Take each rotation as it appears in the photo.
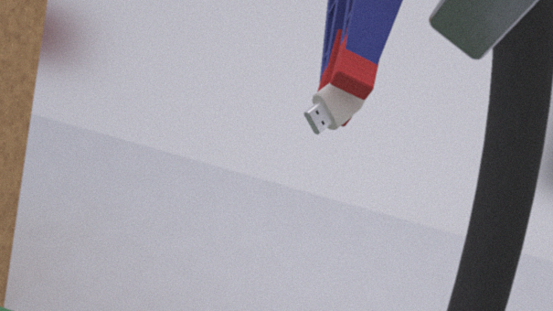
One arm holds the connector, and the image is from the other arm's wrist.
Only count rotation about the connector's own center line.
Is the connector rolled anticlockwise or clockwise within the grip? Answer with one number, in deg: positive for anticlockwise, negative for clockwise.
-26
